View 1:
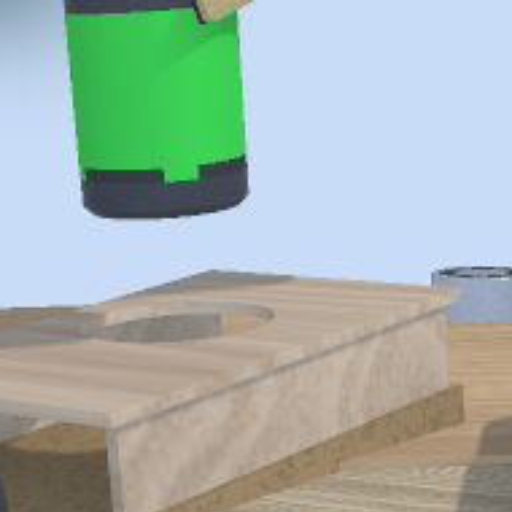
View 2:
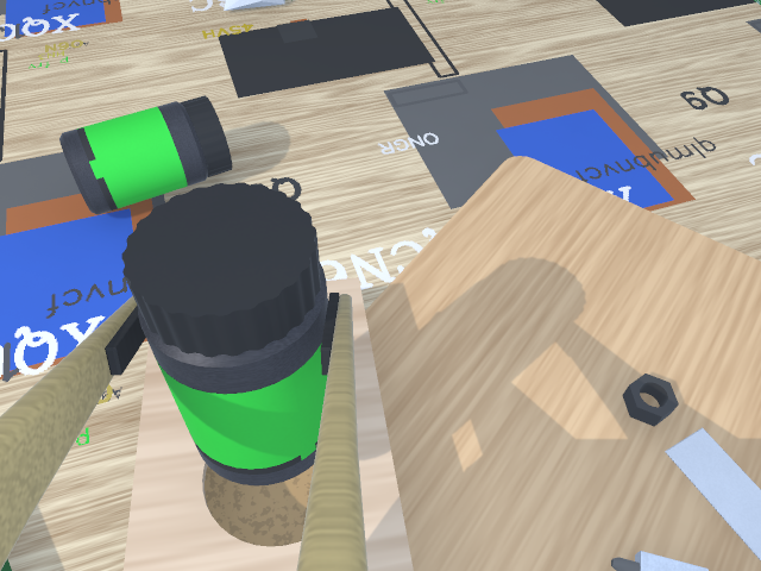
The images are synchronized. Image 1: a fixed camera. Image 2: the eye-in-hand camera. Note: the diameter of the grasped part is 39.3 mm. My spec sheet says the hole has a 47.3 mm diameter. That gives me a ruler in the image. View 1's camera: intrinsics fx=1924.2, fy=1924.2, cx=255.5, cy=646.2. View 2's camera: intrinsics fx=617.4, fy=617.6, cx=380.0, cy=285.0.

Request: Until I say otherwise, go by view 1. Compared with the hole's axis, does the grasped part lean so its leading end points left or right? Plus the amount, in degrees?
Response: Right, 0.1°
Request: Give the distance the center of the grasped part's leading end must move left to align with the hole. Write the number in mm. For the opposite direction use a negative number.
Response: -0.5
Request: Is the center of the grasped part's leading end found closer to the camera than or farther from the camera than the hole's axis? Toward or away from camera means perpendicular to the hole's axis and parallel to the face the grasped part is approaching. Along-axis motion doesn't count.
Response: Closer
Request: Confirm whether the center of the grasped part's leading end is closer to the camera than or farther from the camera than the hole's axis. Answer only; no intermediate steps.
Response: Closer
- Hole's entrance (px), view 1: (177, 321)
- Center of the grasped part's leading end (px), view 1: (166, 207)
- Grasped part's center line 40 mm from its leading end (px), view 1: (152, 30)
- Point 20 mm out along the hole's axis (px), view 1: (171, 238)
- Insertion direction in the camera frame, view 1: [0.06, 0.93, 0.36]
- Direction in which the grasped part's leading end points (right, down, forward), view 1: [0.06, 0.93, 0.36]
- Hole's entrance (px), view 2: (280, 468)
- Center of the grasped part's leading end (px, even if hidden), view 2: (267, 420)
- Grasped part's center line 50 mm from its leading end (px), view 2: (237, 303)
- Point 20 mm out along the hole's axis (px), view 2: (271, 436)
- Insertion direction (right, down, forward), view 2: [0.00, 0.67, 0.74]
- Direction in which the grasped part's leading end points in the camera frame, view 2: [0.00, 0.67, 0.74]
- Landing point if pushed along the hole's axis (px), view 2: (279, 465)
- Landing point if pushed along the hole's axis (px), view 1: (175, 321)
